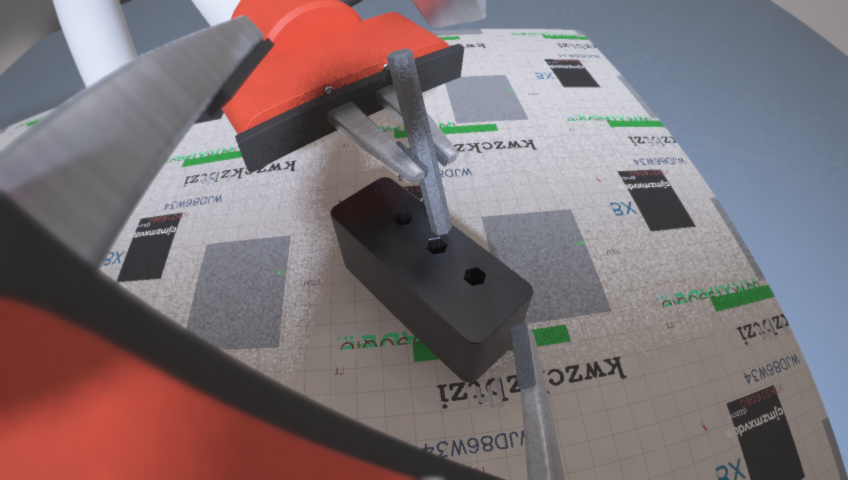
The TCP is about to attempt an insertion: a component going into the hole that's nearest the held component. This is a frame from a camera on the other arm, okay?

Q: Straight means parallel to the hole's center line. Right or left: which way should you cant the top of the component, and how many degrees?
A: Right, 10 degrees
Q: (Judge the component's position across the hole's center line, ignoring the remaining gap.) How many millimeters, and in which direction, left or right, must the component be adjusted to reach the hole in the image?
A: 3 mm, left
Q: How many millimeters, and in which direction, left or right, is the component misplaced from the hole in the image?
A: 3 mm, right
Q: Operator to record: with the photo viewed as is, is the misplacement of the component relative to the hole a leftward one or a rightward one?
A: Rightward
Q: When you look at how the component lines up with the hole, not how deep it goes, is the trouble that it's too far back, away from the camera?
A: Yes
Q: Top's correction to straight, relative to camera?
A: 10° toward the camera.
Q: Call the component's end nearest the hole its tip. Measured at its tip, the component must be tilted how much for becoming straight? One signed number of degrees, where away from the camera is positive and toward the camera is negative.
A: +10°
